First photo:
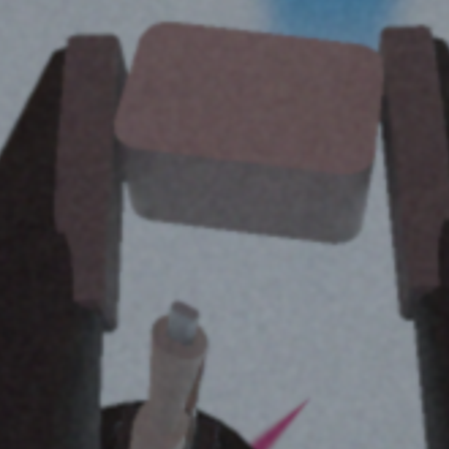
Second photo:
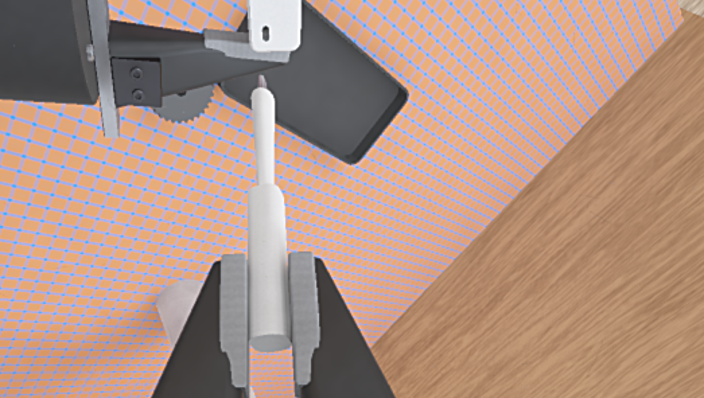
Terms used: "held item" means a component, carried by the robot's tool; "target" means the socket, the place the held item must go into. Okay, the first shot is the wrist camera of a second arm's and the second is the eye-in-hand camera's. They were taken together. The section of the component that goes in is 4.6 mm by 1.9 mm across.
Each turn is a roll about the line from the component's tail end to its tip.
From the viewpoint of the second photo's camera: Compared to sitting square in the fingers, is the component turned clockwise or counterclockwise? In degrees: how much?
18° counterclockwise
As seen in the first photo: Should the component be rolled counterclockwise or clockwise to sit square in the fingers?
Counterclockwise
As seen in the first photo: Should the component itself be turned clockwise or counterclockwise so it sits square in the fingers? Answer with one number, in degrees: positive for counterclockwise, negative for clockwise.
18
